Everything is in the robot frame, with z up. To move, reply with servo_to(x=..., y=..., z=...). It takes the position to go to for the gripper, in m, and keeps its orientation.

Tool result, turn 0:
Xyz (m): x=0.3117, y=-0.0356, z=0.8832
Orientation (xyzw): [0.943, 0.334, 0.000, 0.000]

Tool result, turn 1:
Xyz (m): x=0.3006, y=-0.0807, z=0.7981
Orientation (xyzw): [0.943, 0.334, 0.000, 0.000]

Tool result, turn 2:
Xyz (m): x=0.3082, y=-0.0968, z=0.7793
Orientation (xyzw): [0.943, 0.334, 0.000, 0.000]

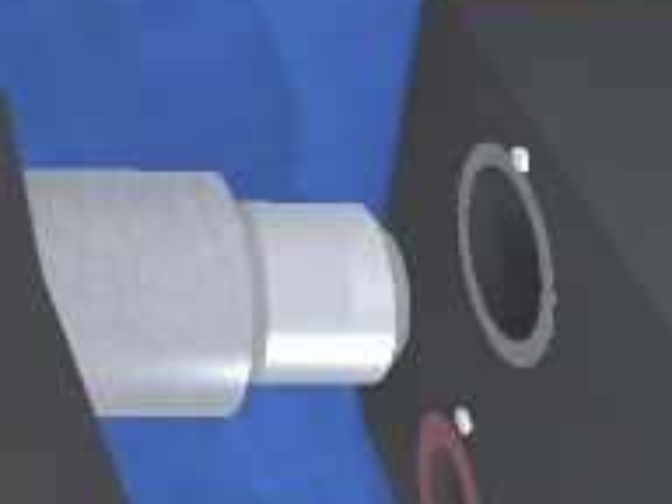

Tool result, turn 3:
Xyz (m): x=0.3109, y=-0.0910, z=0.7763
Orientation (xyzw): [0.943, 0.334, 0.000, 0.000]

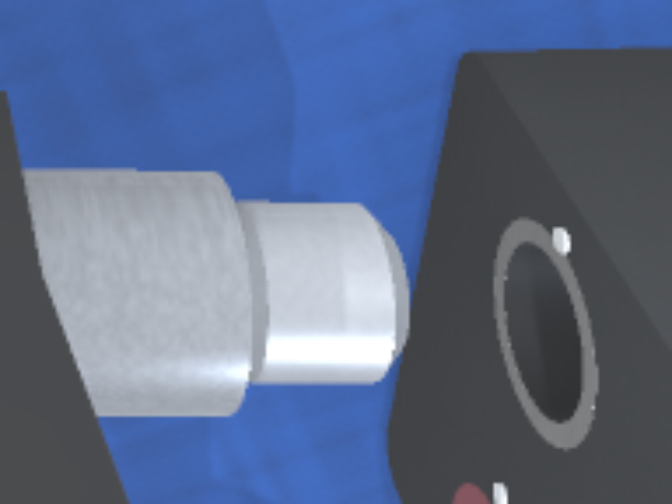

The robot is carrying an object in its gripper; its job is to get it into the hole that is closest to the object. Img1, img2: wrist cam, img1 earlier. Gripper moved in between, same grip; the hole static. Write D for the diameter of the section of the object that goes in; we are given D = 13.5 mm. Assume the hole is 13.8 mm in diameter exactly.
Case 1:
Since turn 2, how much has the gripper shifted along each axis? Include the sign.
x=0.0027, y=0.0058, z=-0.0030
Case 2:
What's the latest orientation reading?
[0.943, 0.334, 0.000, 0.000]
